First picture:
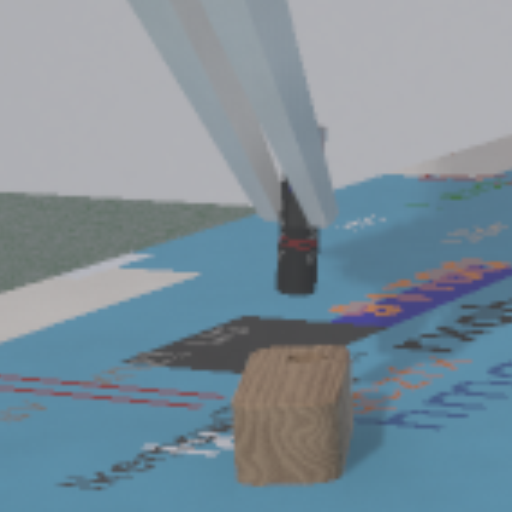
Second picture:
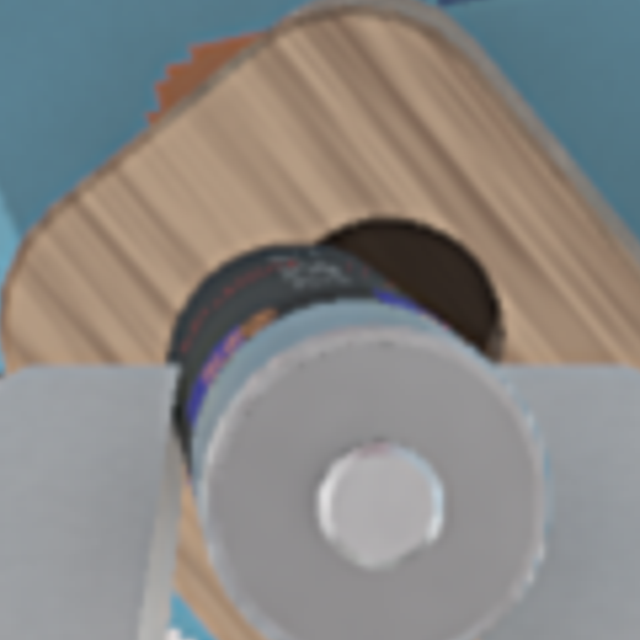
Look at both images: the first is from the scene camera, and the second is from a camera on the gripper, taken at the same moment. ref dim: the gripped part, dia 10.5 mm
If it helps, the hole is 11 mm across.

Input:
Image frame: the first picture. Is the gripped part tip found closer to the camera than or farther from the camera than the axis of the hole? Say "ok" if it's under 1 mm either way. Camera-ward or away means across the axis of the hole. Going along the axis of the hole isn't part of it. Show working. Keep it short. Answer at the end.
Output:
Tip at [295, 291], hole at [306, 357]
Gap along the axis ≈ 17.2 mm
Pushed straight in, it lands at [299, 355]
Its miss has a component of 2.6 px farther from the camera
Scale that way ≈ 0.85 px/mm
Offset = 2.6 / 0.85 = 3.1 mm
Answer: farther

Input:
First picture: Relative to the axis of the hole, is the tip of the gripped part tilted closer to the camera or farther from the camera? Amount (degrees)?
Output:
farther, 2°

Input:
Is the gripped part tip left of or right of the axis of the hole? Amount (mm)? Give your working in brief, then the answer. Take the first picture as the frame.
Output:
Tip at [295, 291], hole at [306, 357]
Gap along the axis ≈ 17.2 mm
Pushed straight in, it lands at [299, 355]
Its miss has a component of 7.4 px left
Scale that way ≈ 3.81 px/mm
Offset = 7.4 / 3.81 = 1.9 mm
Answer: left, 1.9 mm

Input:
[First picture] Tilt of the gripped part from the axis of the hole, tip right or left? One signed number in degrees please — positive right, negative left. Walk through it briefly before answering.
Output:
Tip at [295, 291]
20 mm back along its center line: [300, 217]
If it were straight, that would be at [291, 216]
The difference has a component of 8.7 px right
At about 3.86 px/mm, that's 8.7 / 3.86 = 2.3 mm
Its tail end leans asin(2.3 / 20) = 7° that way, so its tip points left
Answer: -7
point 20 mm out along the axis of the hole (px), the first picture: [302, 283]
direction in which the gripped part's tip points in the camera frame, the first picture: [-0.10, 0.96, 0.25]
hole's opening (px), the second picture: [387, 333]
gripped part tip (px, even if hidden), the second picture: [291, 366]
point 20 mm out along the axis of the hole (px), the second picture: [375, 397]
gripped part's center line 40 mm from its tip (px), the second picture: [367, 485]
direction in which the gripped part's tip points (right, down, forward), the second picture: [-0.11, -0.06, 0.99]
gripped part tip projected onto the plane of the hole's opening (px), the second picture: [311, 314]
